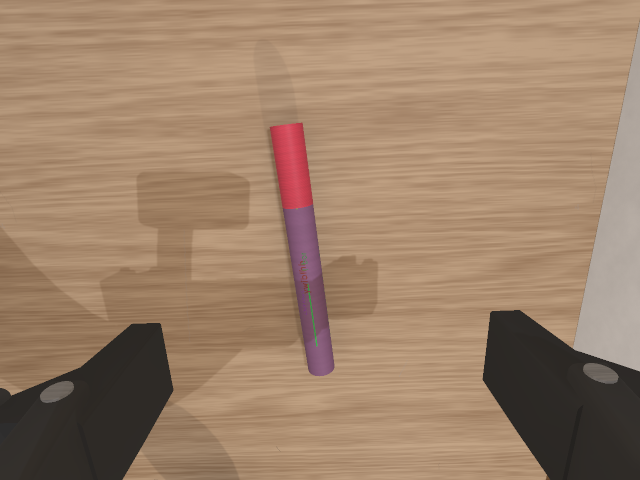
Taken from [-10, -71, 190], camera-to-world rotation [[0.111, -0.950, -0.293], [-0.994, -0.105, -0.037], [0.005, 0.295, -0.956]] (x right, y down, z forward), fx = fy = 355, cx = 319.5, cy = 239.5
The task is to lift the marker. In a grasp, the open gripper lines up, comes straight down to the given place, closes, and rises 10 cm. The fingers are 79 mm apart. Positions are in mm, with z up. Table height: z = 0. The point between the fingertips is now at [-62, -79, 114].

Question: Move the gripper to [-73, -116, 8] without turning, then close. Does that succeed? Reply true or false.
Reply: false

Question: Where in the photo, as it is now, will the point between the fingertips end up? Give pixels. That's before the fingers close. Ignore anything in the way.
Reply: [387, 259]

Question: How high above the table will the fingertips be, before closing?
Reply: 8 mm

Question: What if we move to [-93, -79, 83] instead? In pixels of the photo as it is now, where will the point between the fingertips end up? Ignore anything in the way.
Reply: [314, 373]

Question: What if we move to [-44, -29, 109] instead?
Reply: [130, 257]
